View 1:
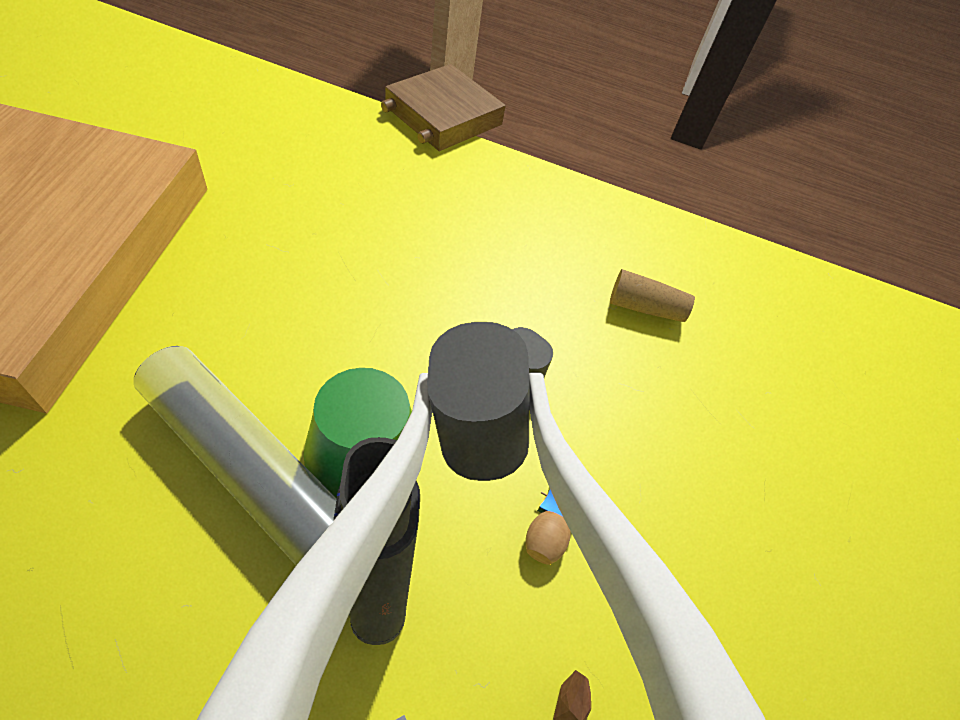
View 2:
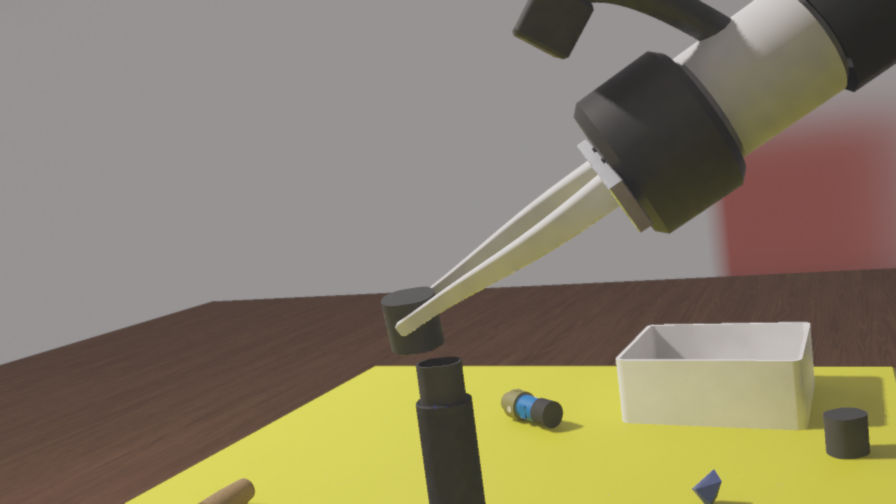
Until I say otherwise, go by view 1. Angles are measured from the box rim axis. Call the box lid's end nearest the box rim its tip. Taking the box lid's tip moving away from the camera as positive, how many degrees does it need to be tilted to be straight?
2°

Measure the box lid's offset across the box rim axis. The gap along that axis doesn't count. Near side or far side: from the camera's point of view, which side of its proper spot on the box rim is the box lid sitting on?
Far side

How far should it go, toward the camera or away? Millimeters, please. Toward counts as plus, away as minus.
+13.9 mm

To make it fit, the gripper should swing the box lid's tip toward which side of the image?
Left

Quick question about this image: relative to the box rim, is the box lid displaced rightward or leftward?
It's displaced rightward.

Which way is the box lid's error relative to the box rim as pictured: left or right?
Right

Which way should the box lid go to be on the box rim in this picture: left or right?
left
